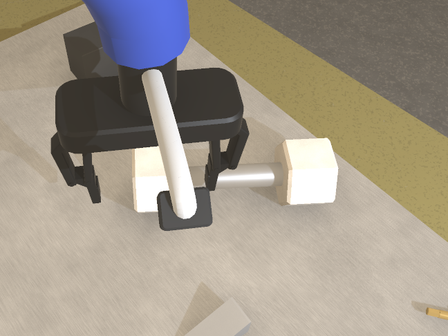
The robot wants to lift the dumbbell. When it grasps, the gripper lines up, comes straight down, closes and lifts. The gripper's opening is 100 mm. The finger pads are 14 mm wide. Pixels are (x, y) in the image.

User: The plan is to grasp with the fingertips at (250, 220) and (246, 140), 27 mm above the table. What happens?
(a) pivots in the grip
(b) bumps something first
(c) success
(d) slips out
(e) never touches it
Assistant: a
